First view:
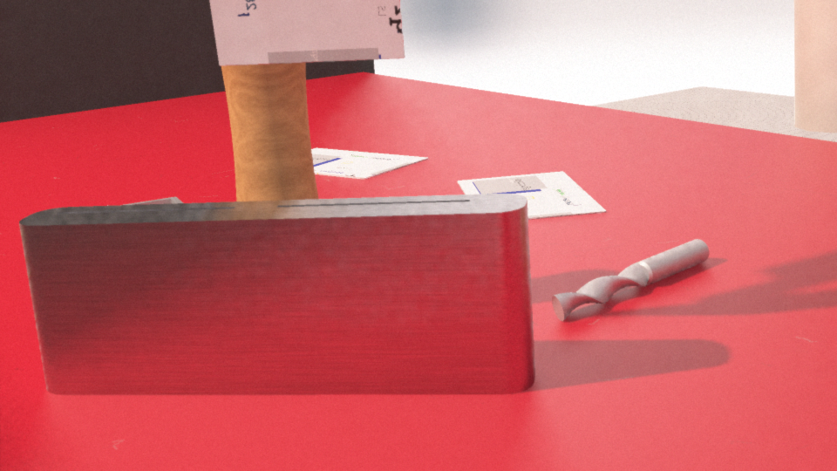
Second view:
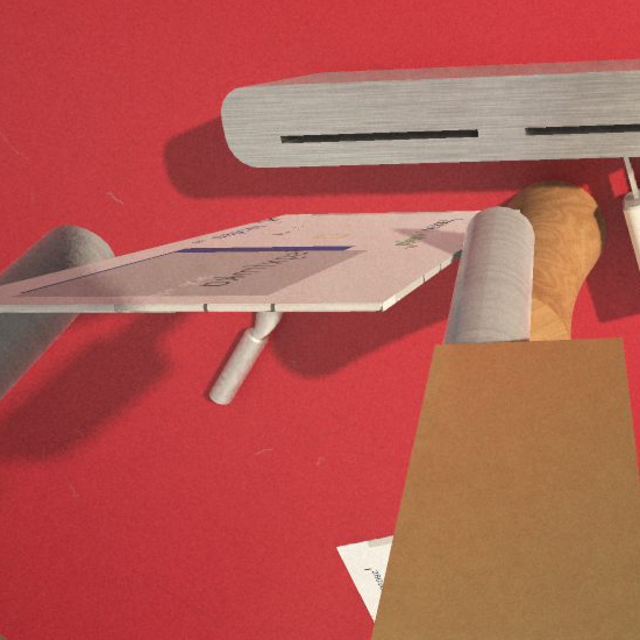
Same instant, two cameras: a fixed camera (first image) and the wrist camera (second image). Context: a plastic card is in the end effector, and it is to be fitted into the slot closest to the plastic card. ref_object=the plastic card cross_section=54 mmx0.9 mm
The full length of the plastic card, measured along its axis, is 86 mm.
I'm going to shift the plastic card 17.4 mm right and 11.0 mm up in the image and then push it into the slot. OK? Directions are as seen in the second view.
Not yet. That move goes the wrong way. Tilt the plastic card's back end 8 deg down in the image, pivoting on its tip. Shift the plastic card 17.4 mm left and 11.0 mm up in the image. Then slide it straight in.
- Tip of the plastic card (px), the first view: (311, 62)
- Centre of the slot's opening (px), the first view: (372, 203)
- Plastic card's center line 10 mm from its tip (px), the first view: (306, 27)
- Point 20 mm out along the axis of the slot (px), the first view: (366, 133)
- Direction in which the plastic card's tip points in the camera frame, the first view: [0.08, 0.92, 0.39]
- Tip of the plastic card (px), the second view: (401, 214)
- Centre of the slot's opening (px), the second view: (378, 136)
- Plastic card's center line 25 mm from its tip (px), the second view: (358, 229)
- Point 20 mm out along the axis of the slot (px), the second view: (351, 149)
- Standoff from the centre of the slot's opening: 38.9 mm
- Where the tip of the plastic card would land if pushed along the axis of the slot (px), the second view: (443, 177)
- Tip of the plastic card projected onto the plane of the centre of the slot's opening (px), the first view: (323, 195)
